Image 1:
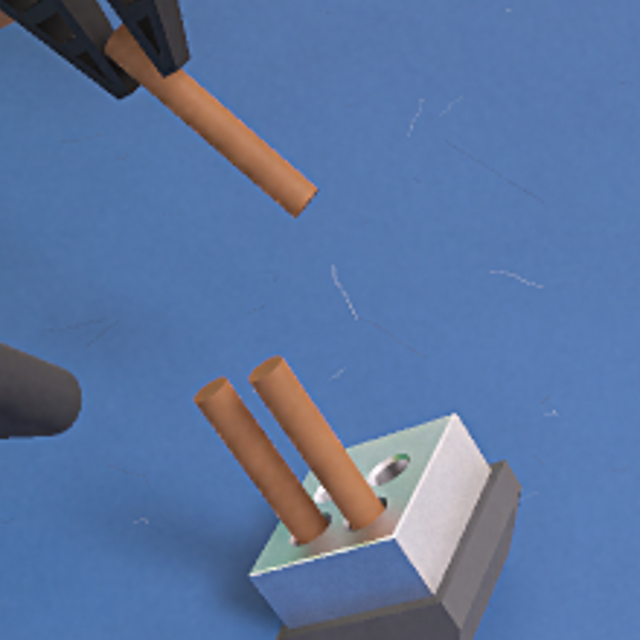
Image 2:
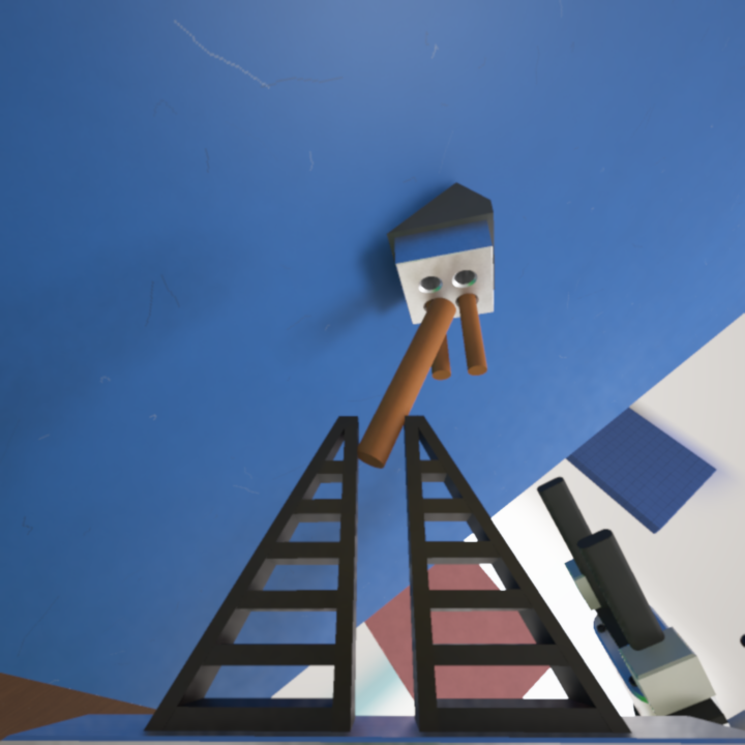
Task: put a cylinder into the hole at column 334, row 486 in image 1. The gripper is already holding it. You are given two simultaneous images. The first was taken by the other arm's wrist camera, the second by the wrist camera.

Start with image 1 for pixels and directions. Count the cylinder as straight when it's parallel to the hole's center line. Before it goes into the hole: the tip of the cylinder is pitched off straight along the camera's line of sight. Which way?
Toward the lens
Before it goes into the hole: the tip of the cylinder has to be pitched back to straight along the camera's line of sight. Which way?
Away from the lens
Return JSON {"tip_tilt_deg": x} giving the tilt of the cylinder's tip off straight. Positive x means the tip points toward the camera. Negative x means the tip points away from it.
{"tip_tilt_deg": 19}
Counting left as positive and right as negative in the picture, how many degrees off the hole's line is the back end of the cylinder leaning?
16°
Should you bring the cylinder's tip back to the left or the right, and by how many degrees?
The left, 16°
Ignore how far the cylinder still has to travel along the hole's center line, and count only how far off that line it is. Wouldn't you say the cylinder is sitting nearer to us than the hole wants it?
No
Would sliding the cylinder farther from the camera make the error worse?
Yes
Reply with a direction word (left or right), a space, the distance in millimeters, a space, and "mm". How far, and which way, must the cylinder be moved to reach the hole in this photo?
left 25 mm
